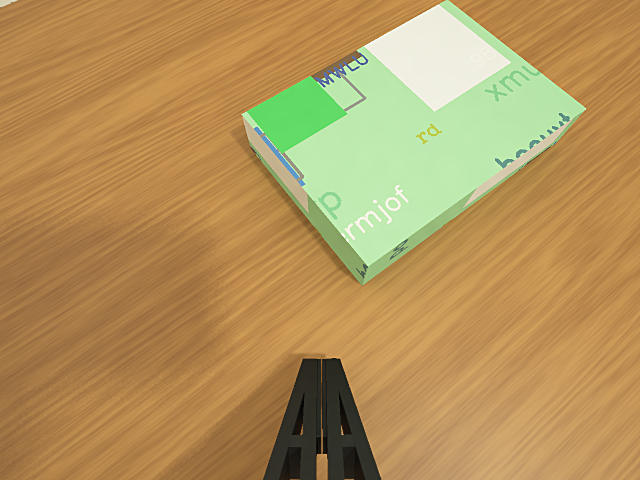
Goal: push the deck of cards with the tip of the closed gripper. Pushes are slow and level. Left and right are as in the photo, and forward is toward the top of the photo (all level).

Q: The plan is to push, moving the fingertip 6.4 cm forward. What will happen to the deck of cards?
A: It slides, and turns clockwise by about 15° (seen from above).
